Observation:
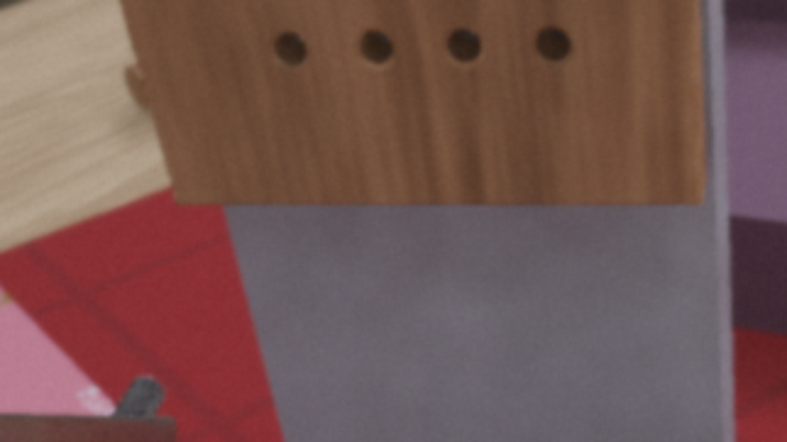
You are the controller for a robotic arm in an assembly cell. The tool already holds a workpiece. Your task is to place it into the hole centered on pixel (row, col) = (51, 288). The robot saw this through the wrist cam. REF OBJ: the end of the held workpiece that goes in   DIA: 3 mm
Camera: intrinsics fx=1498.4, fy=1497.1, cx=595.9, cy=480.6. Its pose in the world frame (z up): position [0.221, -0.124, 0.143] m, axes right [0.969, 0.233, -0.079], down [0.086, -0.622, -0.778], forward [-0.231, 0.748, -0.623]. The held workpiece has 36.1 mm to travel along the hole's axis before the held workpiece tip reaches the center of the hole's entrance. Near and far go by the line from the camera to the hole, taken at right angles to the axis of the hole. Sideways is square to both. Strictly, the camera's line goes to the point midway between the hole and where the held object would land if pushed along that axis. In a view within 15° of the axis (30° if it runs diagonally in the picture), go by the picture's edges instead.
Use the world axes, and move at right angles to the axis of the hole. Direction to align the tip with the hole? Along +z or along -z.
+z

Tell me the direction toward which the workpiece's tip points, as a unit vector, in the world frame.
[-0.06, 1.00, 0.05]

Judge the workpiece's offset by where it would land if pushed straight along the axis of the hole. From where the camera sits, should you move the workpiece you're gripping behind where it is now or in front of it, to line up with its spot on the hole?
In front

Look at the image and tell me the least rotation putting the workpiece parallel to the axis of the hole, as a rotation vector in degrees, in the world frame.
[-3, 0, 2]

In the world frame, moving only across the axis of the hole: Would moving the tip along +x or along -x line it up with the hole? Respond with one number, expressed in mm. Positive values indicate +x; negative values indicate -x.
4
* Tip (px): (149, 389)
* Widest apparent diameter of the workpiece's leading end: 37 px
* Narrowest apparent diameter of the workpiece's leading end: 24 px
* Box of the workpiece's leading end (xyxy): [131, 375, 166, 403]
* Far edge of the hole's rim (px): (280, 63)
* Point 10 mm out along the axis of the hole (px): (255, 96)
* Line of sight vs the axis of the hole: 30 degrees
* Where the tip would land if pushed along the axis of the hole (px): (281, 184)
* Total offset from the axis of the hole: 15 mm
